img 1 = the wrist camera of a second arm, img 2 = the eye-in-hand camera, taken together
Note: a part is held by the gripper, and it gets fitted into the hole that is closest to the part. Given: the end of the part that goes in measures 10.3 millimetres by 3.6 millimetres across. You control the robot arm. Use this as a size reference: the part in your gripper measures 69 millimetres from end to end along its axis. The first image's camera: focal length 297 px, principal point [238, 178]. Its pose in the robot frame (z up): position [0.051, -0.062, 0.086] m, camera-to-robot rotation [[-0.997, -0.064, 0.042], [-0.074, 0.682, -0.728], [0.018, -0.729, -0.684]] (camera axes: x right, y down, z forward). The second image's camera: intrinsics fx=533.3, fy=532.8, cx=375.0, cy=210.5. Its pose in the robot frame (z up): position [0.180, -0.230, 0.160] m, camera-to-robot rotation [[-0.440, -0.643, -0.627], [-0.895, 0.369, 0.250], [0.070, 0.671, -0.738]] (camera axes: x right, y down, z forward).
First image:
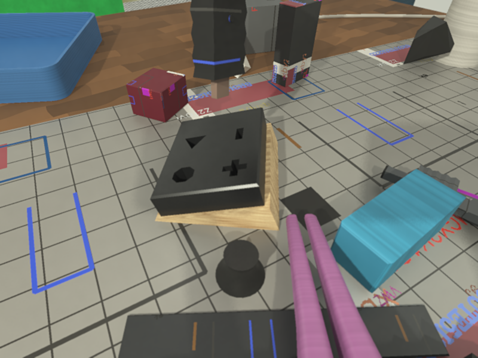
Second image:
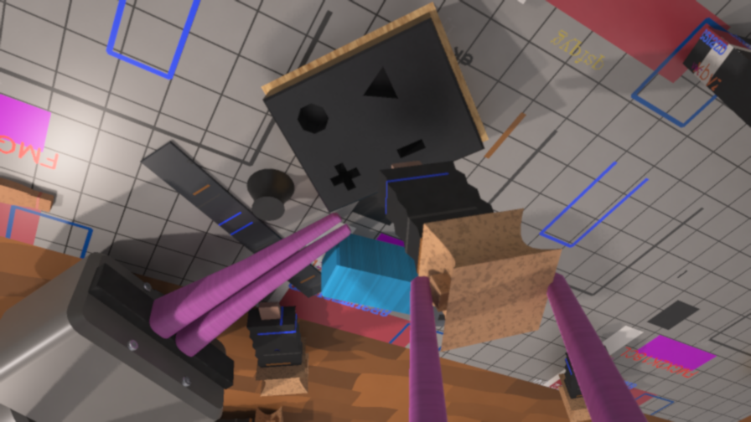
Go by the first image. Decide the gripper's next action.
Tilt the part's rear end 17 degrees left and 11 degrees toward the camera, pivoting on its tip. Roll it 27 degrees counterclockwise, as seen from its rear end. Move the part 4 mm right. Then push it straight in.

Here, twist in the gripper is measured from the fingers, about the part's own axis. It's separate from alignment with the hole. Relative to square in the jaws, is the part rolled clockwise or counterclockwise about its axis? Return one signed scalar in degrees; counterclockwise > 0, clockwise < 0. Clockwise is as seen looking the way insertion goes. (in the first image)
-5
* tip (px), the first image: [220, 96]
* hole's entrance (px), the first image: [239, 133]
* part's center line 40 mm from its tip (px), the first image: [219, 5]
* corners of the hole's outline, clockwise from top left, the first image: [236, 128], [243, 127], [242, 138], [234, 139]
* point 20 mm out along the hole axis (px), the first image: [230, 101]
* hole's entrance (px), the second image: [411, 148]
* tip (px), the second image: [405, 166]
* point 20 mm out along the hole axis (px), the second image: [411, 169]
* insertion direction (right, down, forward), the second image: [0.04, -0.48, 0.88]
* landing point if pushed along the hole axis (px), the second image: [404, 141]
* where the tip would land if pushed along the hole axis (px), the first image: [232, 135]

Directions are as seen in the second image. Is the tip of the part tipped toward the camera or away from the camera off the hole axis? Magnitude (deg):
toward, 7 degrees

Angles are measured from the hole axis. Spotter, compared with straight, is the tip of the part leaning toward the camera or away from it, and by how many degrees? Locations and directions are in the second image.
Toward the camera, 7°
